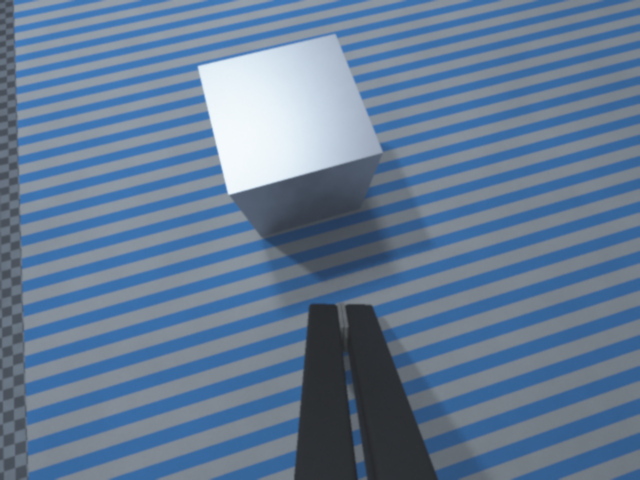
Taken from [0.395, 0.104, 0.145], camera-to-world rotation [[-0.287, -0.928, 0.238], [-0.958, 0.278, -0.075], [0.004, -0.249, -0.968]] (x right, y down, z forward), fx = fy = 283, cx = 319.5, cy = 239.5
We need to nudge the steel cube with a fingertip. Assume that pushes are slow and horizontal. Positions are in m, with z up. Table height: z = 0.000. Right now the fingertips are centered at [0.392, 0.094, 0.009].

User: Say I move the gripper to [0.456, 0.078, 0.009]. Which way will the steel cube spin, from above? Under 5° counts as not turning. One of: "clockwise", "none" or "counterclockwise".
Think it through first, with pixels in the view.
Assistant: The push goes from [340, 313] to [333, 182].
In the view, it goes mostly up.
The center of mass is at [293, 149]. Projected to the push's height, it's at [296, 169].
The push's line passes right of the center of mass.
Pushing up, right of the center of mass, turns it counterclockwise.
Answer: counterclockwise

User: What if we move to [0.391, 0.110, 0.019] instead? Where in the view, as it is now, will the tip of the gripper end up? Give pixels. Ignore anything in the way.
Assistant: [308, 327]

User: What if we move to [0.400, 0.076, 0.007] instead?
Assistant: [371, 285]

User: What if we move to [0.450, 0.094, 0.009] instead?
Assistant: [305, 201]
